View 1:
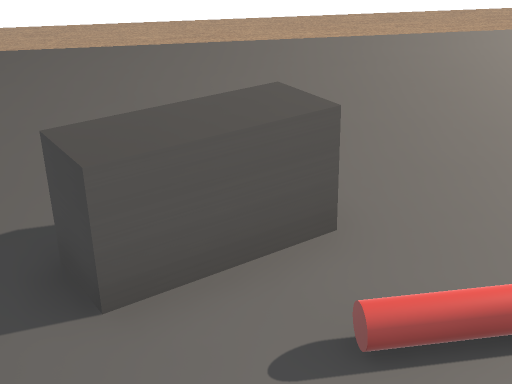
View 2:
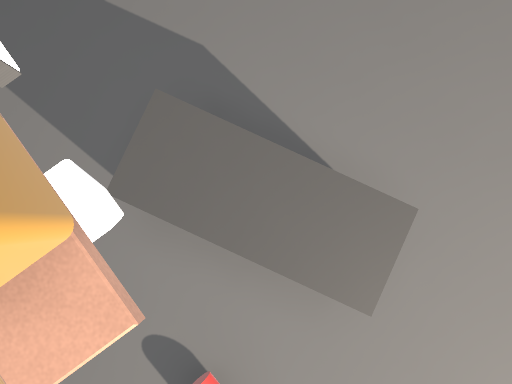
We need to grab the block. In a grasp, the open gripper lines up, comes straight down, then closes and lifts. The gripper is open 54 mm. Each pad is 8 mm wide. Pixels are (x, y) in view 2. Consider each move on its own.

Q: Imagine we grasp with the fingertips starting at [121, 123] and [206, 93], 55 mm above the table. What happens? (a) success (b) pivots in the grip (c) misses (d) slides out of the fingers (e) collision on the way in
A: d

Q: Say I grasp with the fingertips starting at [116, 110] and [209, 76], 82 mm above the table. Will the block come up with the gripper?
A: No
